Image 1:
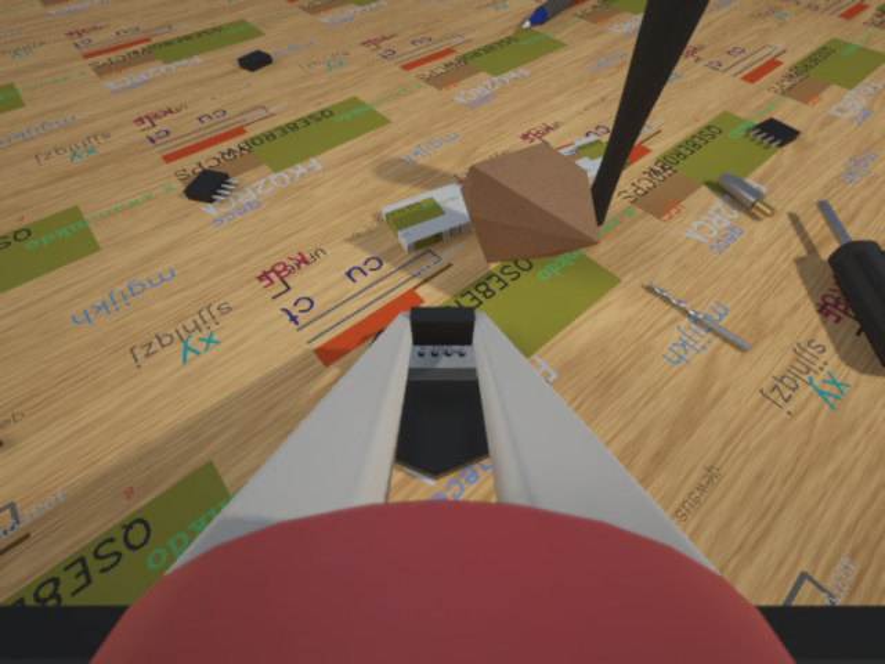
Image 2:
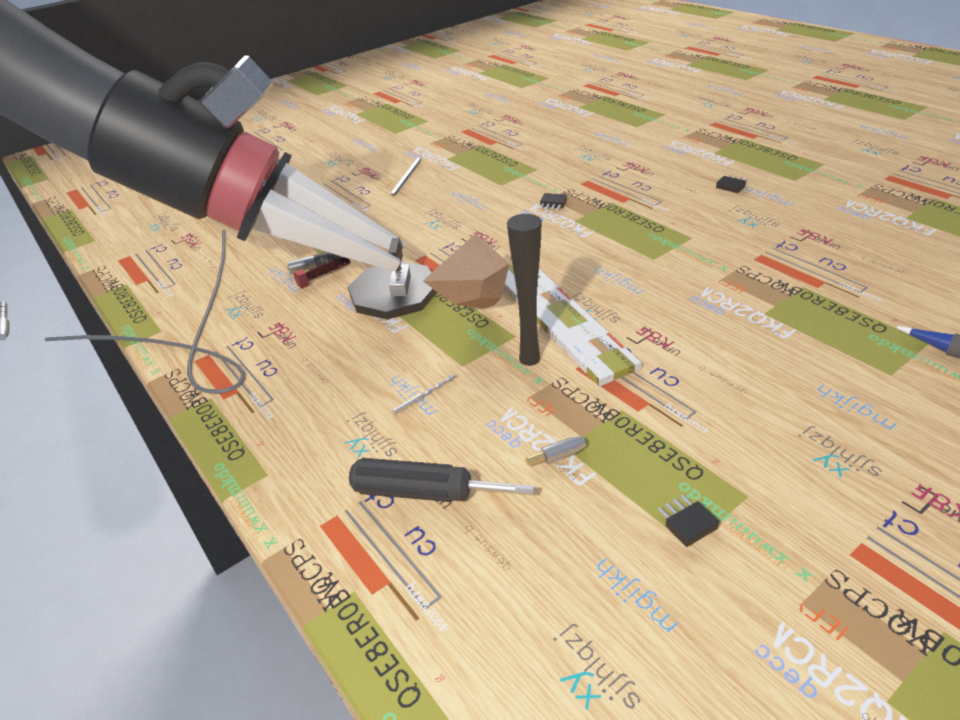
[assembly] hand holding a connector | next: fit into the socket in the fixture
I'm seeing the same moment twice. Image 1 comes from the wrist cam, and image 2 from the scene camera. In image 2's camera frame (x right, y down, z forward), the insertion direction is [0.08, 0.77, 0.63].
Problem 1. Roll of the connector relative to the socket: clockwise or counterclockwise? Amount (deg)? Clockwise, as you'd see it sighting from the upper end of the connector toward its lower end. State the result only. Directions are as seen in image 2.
0.0 degrees
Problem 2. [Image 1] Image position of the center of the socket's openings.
[441, 353]
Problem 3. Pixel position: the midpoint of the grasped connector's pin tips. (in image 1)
[442, 351]
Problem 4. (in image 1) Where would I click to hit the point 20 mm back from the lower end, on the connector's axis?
[442, 321]
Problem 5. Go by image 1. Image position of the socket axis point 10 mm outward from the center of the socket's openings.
[441, 339]
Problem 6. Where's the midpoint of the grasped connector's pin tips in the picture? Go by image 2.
[398, 272]
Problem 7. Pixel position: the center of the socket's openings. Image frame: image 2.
[399, 274]
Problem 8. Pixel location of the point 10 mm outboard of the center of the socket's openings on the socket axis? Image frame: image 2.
[397, 263]
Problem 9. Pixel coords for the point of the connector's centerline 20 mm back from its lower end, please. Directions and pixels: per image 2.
[394, 250]
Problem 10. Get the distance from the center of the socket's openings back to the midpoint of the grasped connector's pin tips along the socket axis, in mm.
1.5 mm
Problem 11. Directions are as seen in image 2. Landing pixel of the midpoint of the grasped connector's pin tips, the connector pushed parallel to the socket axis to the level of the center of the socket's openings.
[399, 274]
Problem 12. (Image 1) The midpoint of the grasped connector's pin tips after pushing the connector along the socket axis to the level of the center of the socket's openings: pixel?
[442, 353]
